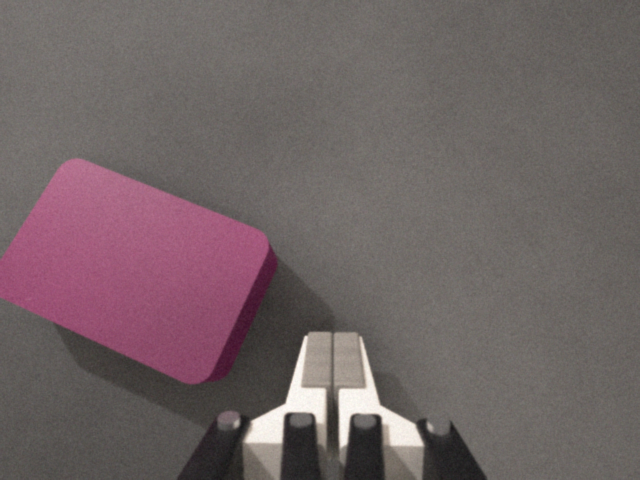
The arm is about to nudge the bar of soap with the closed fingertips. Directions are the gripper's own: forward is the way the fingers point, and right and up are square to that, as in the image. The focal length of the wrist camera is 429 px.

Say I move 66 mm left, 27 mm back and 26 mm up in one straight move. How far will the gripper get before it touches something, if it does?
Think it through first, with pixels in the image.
Path of the gripper's tip: (333, 363) to (73, 318)
Height above the table: 8 mm to 44 mm
After 24 mm, a finger hits the bar of soap at (233, 326).
Answer: About 24 mm
